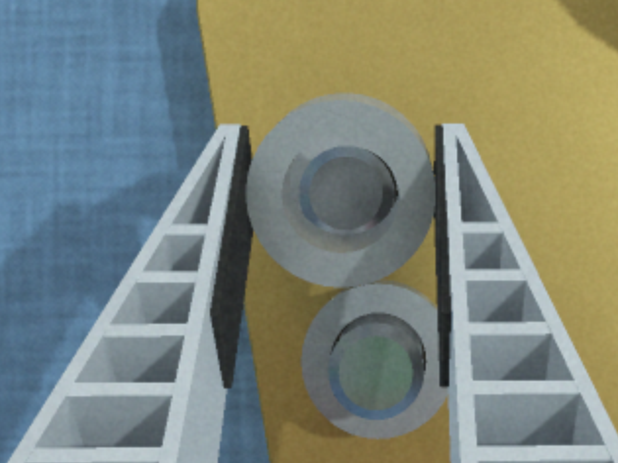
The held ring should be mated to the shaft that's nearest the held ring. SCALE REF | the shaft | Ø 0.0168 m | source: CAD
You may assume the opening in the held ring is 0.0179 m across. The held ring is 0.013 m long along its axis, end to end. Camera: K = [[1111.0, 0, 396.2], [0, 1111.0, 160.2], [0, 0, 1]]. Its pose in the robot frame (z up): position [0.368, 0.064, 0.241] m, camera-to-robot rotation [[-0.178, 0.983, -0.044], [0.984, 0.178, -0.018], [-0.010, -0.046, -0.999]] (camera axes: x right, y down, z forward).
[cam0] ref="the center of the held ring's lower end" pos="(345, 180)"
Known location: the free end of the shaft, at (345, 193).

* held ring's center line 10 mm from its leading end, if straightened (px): (341, 178)

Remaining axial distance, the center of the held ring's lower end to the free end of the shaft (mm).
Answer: Unclear when looking along the axis: roughly 8 to 28 mm. A side view would settle it.
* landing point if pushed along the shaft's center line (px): (349, 182)

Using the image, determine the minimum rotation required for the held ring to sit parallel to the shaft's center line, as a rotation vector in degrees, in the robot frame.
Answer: [2, -11, 0]

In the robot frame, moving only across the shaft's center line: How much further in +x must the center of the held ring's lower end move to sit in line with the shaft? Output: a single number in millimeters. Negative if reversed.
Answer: 1.9
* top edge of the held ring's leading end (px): (344, 92)

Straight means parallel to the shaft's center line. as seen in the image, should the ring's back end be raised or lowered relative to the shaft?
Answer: it should be raised.

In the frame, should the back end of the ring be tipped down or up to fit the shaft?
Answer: up

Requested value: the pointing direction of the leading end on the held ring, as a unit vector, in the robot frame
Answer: [-0.18, -0.04, -0.98]
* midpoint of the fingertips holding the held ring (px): (343, 162)
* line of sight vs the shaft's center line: 3.3°
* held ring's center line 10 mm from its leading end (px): (342, 191)

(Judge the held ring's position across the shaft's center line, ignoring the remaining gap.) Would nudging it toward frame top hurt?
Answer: Yes
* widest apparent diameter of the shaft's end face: 73 px
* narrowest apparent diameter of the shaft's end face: 73 px

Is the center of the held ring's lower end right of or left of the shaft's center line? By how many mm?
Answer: 0.6 mm right
